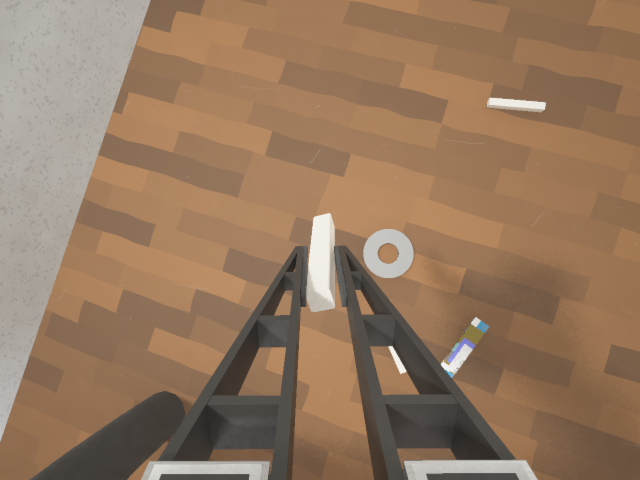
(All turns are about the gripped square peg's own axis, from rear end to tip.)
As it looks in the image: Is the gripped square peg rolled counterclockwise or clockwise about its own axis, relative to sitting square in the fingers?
Counterclockwise

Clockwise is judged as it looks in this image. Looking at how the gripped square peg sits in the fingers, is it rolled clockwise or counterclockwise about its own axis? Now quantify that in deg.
Counterclockwise, 16°

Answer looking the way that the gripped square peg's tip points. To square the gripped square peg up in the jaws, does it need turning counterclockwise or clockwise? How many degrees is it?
Clockwise, 16°

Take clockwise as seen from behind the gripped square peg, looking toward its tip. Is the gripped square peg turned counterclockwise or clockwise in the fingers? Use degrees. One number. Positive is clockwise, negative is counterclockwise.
-16
